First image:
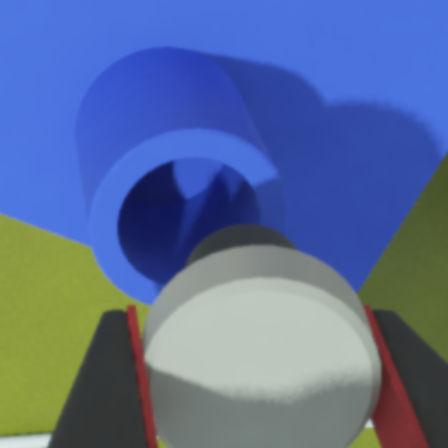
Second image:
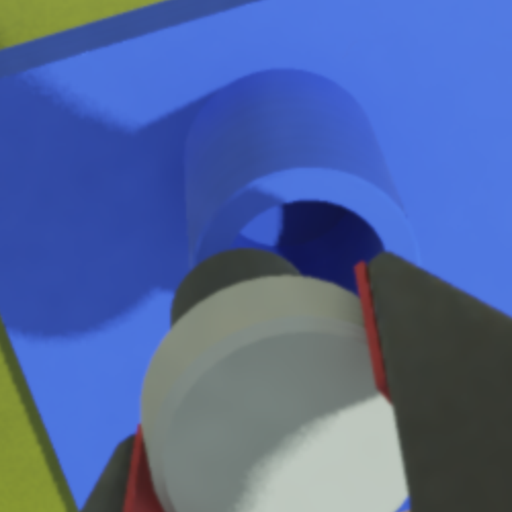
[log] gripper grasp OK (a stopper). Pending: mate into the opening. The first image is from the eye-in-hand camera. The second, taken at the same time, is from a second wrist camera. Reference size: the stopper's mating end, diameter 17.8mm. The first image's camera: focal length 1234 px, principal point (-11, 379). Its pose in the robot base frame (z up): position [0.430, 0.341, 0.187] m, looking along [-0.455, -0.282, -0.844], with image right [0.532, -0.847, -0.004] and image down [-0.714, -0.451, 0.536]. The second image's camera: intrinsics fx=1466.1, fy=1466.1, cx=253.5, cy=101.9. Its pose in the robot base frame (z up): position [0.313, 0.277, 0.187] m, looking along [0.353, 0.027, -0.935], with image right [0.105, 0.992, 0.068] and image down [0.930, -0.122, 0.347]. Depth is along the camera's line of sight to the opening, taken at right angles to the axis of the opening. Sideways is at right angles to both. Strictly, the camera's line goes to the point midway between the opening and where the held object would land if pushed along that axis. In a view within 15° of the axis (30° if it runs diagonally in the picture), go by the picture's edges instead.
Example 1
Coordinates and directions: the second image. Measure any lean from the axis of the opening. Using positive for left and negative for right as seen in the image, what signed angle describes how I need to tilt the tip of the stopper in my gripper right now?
-7°
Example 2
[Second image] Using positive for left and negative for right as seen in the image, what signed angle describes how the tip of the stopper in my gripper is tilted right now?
7°
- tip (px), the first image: (243, 279)
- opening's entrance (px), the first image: (188, 224)
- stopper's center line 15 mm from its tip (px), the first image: (252, 336)
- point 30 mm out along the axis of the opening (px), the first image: (226, 346)
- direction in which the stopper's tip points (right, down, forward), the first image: [0.12, -0.50, 0.86]
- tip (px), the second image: (240, 313)
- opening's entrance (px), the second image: (306, 275)
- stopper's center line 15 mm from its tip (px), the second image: (268, 384)
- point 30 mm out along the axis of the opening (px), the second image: (340, 430)
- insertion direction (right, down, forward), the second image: [-0.07, -0.35, 0.94]
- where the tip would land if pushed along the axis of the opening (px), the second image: (236, 282)
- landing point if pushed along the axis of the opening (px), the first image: (234, 254)
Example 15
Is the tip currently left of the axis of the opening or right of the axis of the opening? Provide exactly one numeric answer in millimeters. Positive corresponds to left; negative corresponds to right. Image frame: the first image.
-4.3
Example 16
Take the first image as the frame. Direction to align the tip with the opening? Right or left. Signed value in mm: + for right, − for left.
-4.3
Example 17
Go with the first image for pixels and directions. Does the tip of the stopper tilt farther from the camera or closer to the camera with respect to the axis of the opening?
farther
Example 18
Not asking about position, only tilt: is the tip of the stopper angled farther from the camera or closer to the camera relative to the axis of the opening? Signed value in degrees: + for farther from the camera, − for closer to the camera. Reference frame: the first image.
+5
